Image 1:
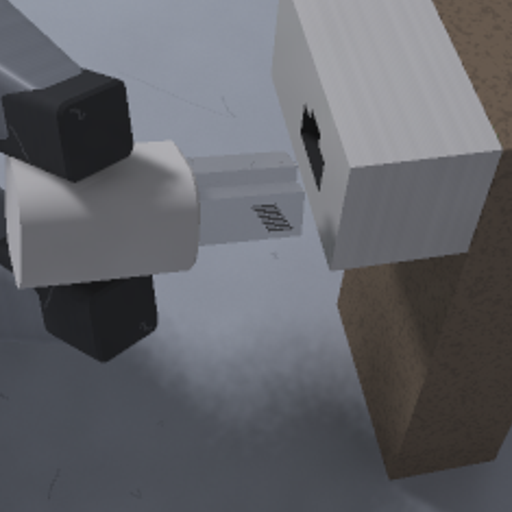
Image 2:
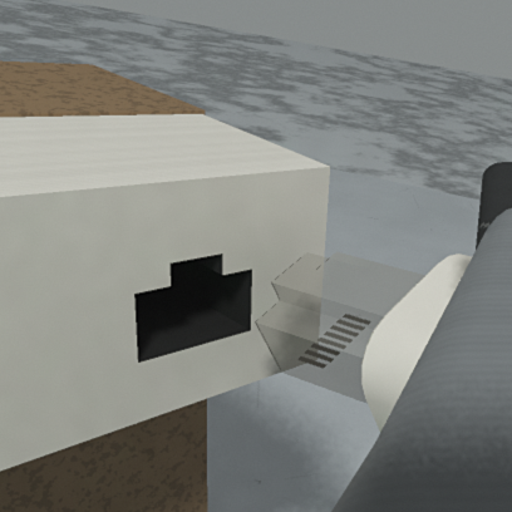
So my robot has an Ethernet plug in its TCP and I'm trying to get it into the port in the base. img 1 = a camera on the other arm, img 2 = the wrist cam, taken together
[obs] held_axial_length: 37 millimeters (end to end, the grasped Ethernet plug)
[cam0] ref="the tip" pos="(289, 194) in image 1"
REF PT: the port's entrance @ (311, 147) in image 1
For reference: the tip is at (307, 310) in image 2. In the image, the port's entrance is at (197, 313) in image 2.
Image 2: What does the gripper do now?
Tilt the Ethernet plug's rear end 8° toward the bottom of the picture, pivoting on its tip. Turn it 24° clockwise, as seen from its rear end. Move the Ethernet plug 5 mm toward the bottom of the picture and 6 mm toward the viewer. Then push it straight in.
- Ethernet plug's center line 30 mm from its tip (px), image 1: (68, 213)
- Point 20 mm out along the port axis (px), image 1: (173, 163)
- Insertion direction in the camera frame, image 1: [0.97, -0.10, 0.23]
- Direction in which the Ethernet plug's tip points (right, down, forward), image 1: [0.93, -0.05, 0.36]
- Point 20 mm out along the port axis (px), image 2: (348, 400)
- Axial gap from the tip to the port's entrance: 5 mm
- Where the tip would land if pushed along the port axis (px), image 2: (271, 291)
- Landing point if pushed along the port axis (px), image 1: (326, 190)

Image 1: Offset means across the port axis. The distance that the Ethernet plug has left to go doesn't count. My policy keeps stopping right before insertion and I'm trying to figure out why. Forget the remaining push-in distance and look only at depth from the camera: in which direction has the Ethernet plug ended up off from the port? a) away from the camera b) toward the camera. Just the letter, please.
b
